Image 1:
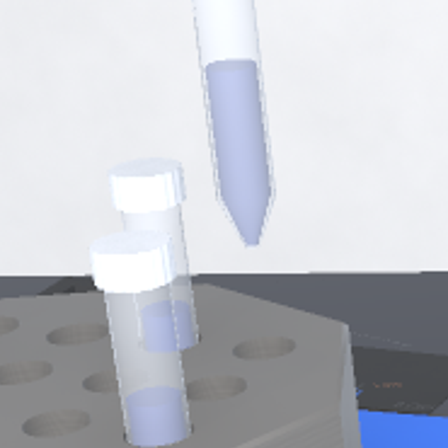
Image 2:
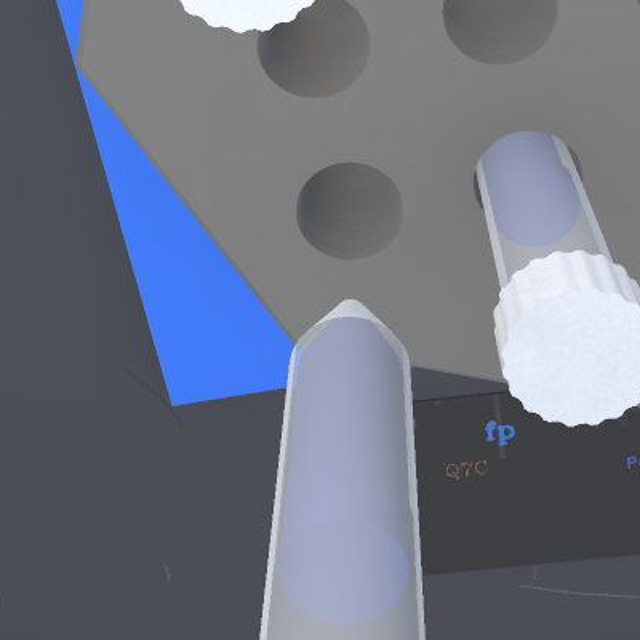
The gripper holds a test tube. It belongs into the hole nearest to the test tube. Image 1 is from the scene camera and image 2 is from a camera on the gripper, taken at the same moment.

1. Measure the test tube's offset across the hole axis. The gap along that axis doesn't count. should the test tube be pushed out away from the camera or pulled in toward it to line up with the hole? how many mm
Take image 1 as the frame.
pulled in toward the camera, 1 mm
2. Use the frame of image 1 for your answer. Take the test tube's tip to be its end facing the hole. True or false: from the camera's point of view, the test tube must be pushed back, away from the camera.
False
